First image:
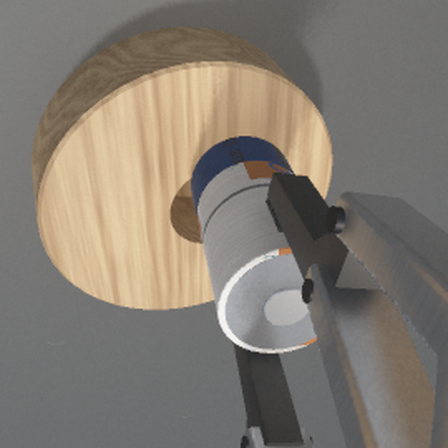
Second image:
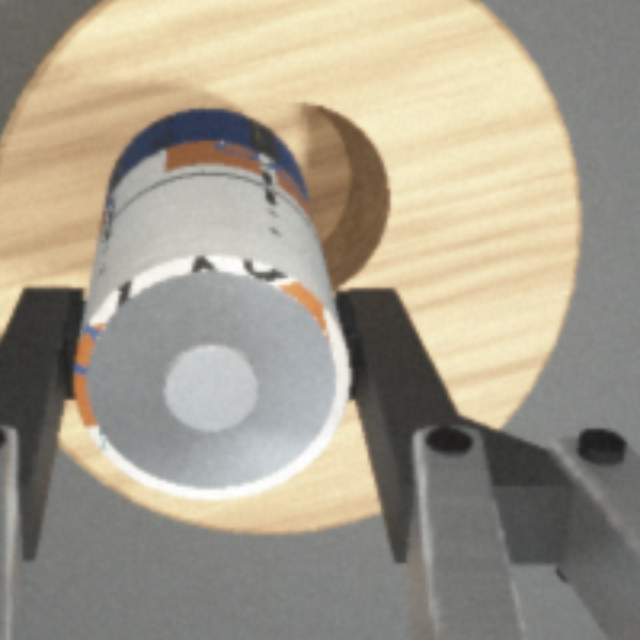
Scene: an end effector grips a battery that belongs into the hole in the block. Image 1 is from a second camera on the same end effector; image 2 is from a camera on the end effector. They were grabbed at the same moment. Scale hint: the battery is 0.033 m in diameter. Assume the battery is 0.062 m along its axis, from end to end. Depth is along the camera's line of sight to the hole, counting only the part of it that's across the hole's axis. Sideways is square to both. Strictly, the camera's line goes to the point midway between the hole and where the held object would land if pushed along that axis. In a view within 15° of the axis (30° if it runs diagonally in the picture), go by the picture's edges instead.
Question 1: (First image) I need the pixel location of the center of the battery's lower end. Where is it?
[241, 182]

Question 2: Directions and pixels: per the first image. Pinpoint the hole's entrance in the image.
[218, 206]

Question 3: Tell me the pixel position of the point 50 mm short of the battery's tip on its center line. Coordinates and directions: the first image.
[276, 276]

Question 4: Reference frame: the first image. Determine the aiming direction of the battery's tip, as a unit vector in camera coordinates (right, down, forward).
[-0.02, -0.52, 0.85]

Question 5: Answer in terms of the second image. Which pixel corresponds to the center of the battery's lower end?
[206, 204]

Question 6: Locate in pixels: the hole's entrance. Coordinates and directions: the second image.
[292, 204]

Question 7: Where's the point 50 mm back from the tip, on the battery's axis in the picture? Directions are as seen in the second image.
[210, 343]

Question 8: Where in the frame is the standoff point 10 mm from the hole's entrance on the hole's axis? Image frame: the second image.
[304, 213]

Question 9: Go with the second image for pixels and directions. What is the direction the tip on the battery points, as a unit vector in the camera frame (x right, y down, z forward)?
[0.00, -0.44, 0.90]

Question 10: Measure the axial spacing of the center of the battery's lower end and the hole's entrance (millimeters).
8.0 mm

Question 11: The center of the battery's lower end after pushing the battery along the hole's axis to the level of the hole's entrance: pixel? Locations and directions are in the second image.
[200, 197]

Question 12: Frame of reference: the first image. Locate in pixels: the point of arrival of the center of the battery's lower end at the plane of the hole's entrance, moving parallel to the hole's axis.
[232, 168]

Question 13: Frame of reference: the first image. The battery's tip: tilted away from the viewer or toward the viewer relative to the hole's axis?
away

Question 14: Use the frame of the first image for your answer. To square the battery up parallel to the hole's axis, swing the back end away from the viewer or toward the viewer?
away

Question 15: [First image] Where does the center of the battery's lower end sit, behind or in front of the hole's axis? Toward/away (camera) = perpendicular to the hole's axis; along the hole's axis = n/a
in front

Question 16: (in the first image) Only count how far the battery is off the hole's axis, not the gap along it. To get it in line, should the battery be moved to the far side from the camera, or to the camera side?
To the far side from the camera, 12.0 mm.

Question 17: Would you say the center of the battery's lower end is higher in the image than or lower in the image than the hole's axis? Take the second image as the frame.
higher

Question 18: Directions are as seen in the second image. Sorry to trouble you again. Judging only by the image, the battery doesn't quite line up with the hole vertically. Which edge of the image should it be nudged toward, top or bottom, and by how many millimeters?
Bottom, 1.5 mm

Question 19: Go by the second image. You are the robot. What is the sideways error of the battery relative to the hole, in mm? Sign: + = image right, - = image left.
-16.0 mm

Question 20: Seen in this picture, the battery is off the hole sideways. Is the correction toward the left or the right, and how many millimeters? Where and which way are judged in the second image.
Toward the right, 16.0 mm
